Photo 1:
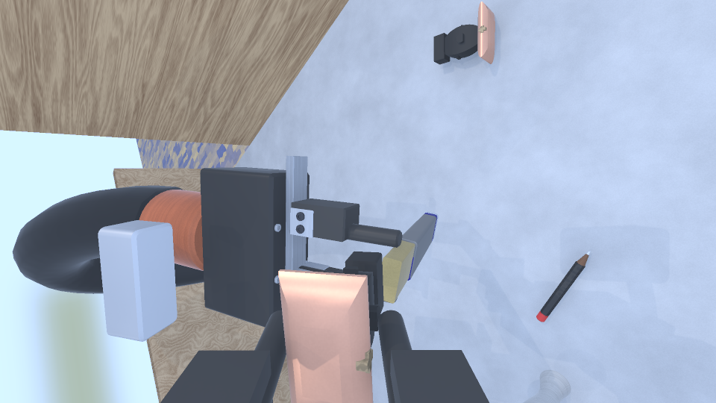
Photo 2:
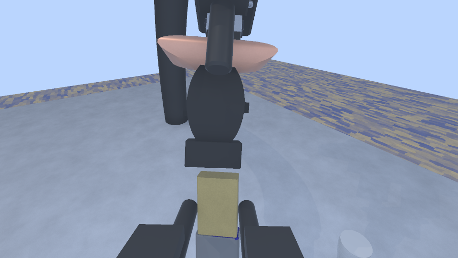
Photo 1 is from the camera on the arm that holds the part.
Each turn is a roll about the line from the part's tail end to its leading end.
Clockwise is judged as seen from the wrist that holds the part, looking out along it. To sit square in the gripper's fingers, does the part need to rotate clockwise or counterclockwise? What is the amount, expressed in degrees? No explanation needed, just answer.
Clockwise, 3°
